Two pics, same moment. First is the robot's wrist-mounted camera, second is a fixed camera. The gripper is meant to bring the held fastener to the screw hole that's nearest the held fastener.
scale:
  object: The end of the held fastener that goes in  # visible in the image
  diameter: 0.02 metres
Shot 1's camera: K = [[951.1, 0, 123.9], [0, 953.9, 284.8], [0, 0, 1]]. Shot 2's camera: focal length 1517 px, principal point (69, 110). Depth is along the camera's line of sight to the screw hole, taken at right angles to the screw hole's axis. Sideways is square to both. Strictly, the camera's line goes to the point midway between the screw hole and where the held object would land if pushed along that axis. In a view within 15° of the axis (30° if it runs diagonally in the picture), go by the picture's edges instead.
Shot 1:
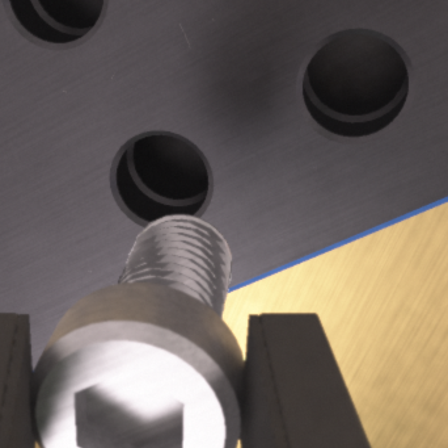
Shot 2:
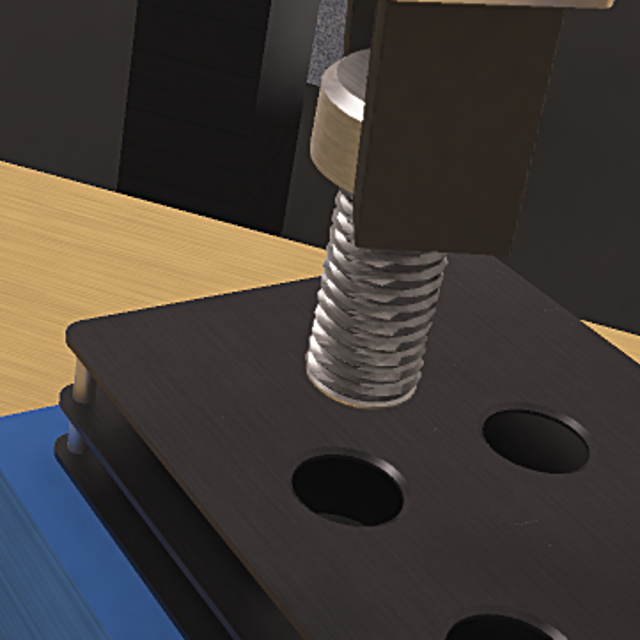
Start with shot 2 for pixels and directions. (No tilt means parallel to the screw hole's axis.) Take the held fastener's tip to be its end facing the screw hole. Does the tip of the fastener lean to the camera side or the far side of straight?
It leans to the far side, by 3°.

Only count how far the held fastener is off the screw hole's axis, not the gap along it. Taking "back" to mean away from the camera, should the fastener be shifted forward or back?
back

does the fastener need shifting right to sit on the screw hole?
yes
